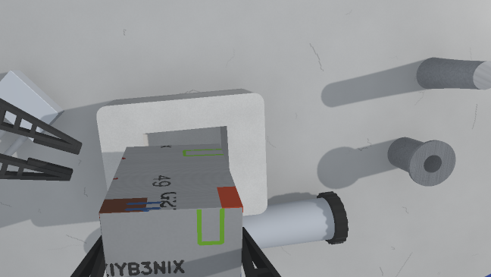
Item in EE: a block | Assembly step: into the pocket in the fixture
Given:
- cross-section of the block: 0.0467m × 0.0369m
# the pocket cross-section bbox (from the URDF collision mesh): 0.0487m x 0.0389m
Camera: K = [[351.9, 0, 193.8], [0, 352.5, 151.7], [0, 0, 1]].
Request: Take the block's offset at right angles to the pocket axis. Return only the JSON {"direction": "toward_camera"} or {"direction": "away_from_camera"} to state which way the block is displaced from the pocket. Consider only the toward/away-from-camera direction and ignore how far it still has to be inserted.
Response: {"direction": "away_from_camera"}

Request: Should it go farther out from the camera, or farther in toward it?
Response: Farther in toward the camera, 1.2 mm.

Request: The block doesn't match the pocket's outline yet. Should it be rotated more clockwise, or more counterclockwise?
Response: It should be rotated more counterclockwise.

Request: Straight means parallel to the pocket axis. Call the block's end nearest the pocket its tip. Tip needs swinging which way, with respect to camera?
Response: Away from the camera.

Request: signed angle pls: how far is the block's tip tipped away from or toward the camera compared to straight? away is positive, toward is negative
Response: -5°

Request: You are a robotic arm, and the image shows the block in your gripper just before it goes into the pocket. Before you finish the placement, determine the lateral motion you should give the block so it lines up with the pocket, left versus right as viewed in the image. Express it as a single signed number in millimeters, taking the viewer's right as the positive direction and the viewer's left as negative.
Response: +8.0 mm

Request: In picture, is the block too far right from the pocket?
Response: No

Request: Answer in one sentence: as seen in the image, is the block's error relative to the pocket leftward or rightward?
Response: Its error is leftward.
